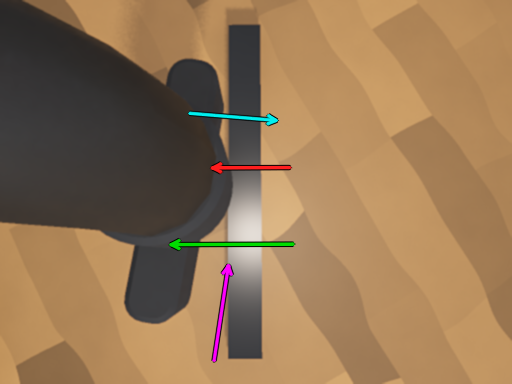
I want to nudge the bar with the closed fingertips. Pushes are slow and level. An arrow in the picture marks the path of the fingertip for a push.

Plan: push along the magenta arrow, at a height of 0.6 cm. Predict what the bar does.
It slides along with almost no turn.
